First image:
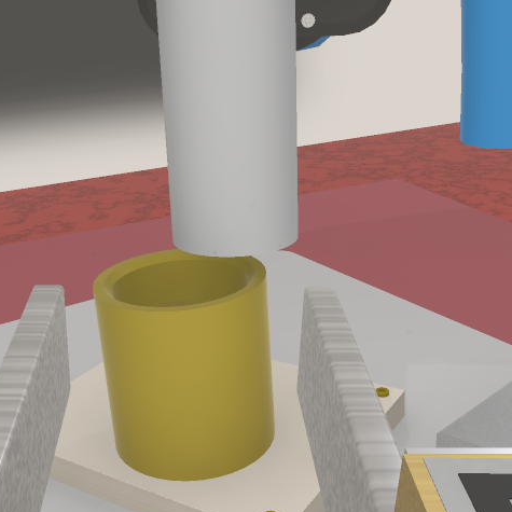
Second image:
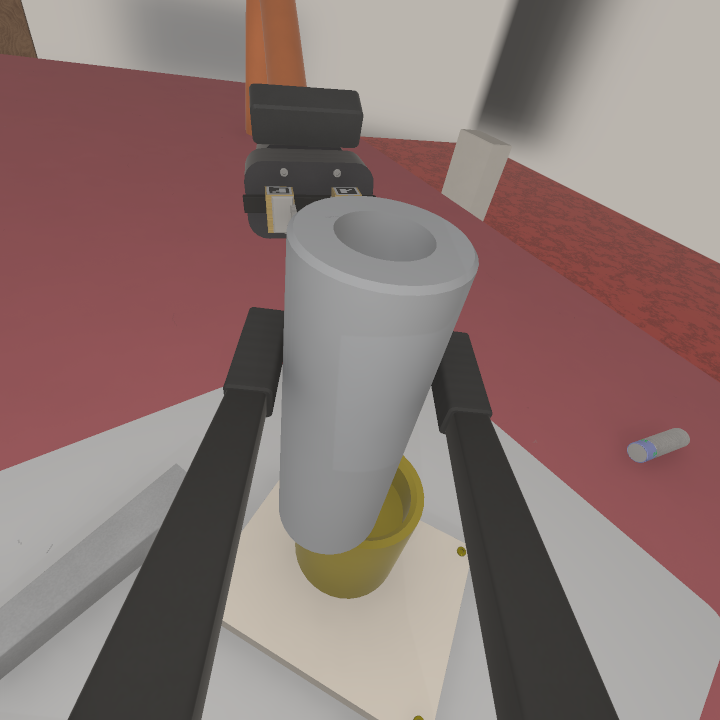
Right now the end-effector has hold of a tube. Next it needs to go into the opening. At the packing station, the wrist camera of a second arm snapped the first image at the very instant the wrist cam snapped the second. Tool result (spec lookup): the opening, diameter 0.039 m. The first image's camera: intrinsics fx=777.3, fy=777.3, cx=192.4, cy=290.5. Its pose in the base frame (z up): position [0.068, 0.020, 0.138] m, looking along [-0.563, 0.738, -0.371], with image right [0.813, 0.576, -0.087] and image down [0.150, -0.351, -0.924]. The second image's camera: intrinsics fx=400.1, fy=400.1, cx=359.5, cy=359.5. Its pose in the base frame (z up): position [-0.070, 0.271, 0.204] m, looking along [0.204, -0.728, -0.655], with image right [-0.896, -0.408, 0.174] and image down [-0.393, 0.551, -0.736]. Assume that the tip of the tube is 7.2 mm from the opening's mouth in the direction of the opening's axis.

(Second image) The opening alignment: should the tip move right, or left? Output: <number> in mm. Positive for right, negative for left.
+11.4
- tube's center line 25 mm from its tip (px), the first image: (231, 151)

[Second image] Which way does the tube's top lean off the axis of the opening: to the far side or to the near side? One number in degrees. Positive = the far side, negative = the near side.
-2.1

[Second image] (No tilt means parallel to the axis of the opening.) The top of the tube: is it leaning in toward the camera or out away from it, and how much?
In toward the camera, 2.1 degrees
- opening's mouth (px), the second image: (365, 487)
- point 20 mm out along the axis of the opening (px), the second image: (375, 458)

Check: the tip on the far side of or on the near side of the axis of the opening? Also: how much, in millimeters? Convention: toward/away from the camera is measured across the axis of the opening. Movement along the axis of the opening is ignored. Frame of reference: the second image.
near side, 15.3 mm
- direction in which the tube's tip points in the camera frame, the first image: [0.06, 0.94, 0.35]

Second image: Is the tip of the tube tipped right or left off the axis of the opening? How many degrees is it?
right, 0.8°
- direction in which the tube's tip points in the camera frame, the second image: [-0.15, 0.72, 0.68]
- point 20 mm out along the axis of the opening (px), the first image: (172, 208)
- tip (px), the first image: (235, 237)
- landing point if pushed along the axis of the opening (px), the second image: (326, 512)
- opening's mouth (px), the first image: (179, 276)
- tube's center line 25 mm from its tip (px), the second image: (336, 466)
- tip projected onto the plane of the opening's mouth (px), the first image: (236, 260)
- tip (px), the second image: (329, 502)
